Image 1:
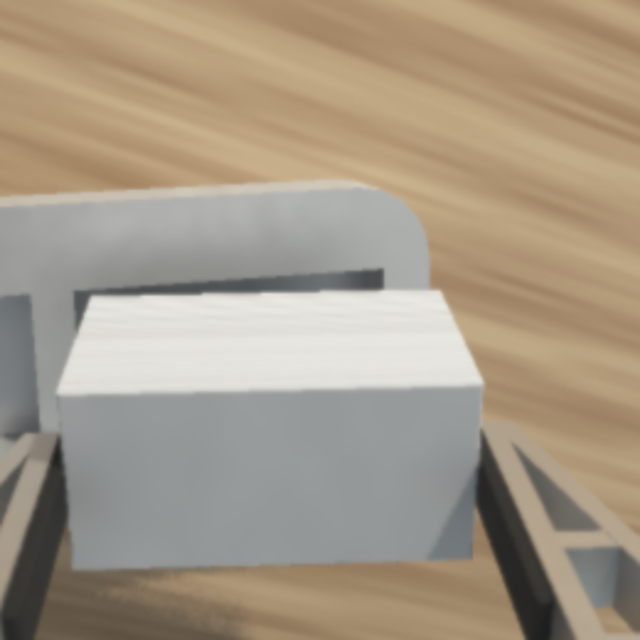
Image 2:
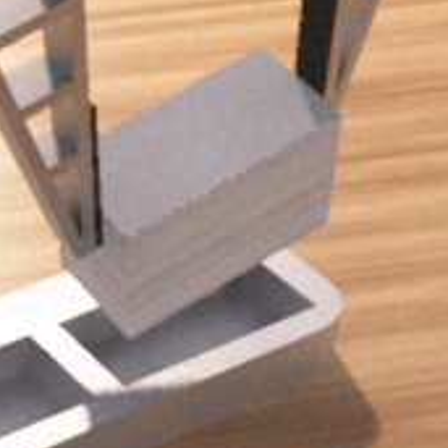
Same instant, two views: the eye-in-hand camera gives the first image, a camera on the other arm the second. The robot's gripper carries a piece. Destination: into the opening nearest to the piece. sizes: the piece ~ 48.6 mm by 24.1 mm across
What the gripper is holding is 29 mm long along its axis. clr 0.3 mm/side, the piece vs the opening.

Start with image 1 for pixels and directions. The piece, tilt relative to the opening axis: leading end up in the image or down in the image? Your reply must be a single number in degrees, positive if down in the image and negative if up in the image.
-10

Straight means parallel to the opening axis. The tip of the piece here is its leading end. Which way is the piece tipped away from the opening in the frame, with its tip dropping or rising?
rising

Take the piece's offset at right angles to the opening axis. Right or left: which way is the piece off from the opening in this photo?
It's off to the right.

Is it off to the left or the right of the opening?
right

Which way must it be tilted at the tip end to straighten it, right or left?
left

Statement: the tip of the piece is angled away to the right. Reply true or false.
true

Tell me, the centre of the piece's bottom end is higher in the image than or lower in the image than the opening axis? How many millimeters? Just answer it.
higher, 2 mm
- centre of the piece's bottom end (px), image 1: (267, 370)
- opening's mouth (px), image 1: (236, 355)
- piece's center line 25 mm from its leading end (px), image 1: (271, 460)
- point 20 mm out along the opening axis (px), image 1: (263, 392)
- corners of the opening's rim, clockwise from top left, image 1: (73, 290), (384, 268), (385, 415), (83, 446)
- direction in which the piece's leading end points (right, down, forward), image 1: [-0.03, -0.35, 0.94]
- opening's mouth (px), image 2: (186, 314)
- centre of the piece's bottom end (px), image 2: (193, 244)
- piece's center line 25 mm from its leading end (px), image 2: (195, 154)
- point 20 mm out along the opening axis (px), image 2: (194, 233)
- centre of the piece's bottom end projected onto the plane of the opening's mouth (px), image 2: (187, 307)
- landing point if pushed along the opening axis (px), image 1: (245, 343)
